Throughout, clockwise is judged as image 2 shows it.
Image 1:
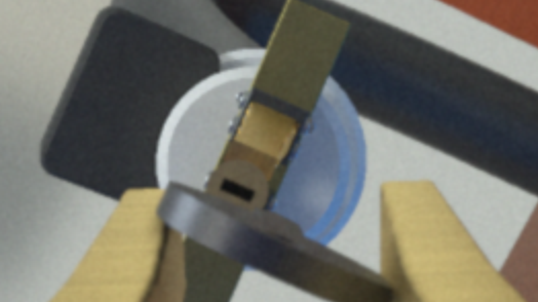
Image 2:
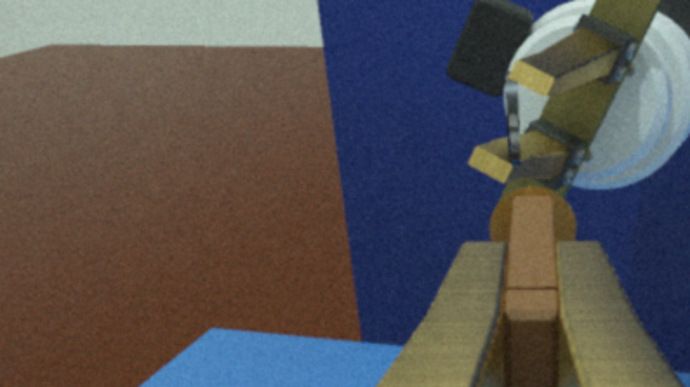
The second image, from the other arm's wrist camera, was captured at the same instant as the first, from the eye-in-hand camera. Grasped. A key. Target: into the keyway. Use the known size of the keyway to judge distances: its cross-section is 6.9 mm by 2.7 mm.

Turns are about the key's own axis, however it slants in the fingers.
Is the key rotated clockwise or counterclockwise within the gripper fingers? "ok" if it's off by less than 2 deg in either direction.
counterclockwise
